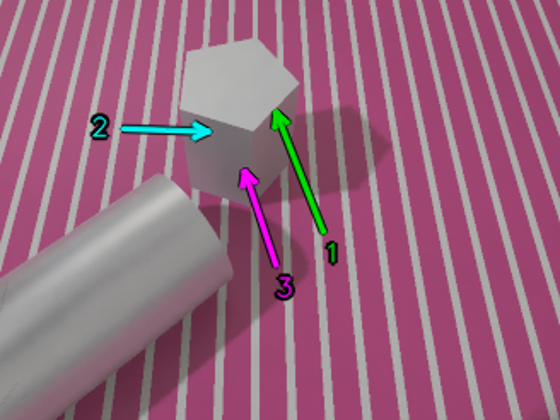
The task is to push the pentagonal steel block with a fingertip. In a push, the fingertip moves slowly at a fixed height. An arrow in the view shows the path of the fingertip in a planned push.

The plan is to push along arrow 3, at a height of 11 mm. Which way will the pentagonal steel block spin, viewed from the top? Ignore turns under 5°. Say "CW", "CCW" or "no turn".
no turn
